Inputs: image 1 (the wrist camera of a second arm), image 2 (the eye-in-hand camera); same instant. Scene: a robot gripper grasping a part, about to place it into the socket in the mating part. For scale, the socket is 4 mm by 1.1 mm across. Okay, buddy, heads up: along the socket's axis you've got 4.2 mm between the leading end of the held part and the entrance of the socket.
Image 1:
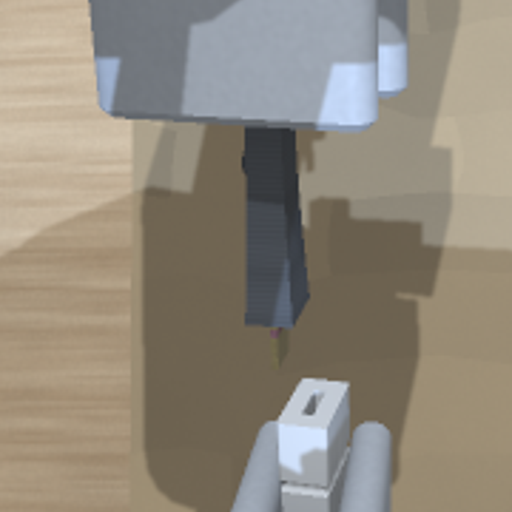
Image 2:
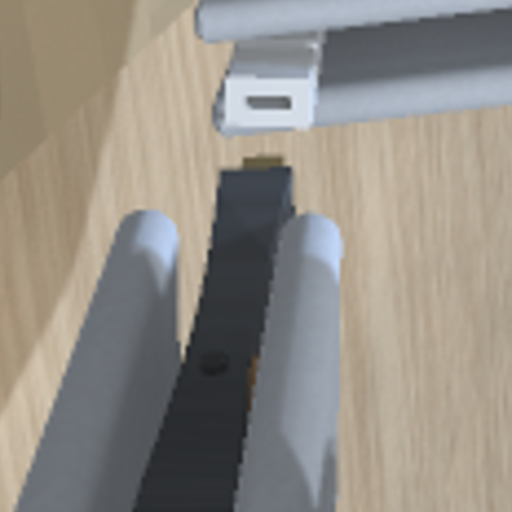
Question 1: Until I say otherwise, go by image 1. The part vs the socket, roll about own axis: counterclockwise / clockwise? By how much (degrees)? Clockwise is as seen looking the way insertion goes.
3° counterclockwise
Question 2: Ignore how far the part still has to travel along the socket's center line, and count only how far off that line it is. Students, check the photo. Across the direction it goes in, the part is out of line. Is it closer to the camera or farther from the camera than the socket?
Farther
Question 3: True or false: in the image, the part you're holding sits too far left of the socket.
True
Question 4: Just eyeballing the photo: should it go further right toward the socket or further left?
It should go further right.
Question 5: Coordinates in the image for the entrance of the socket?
(314, 402)
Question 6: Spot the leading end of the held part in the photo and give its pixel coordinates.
(280, 360)
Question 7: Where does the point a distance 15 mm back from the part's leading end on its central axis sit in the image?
(273, 210)
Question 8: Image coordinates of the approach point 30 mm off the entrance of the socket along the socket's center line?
(304, 95)
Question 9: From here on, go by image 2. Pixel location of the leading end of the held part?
(264, 159)
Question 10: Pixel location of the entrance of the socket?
(268, 102)
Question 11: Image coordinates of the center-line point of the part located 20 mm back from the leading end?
(234, 304)
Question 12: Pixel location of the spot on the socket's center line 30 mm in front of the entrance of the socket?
(224, 314)
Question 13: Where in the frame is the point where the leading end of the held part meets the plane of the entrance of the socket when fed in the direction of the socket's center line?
(268, 134)
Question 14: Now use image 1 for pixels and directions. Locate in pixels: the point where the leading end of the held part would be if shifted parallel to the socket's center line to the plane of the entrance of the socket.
(282, 399)
